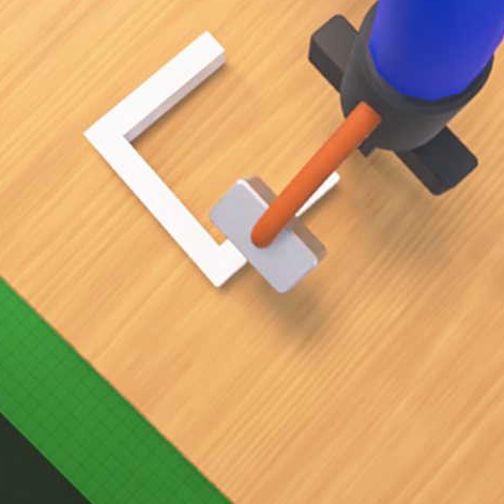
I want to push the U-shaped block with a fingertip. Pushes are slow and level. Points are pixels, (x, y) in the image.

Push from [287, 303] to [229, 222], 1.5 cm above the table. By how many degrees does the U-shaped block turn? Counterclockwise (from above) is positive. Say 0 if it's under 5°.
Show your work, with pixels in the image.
In the image, it goes mostly up.
The center of mass is at [197, 172].
The push's line passes through the center of mass.
Pushing up, through the center of mass, slides it with almost no turn.
Answer: 0
